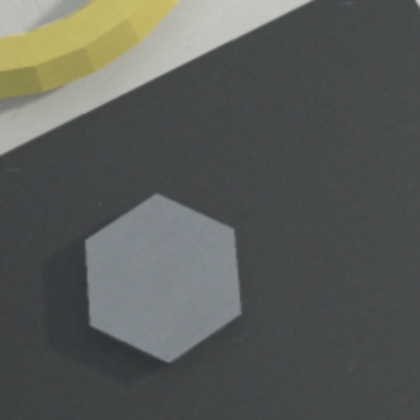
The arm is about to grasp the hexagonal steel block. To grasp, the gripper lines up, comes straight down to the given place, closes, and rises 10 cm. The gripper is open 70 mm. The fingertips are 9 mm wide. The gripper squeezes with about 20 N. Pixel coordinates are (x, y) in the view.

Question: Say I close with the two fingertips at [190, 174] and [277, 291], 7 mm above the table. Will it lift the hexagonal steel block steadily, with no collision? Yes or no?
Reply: No
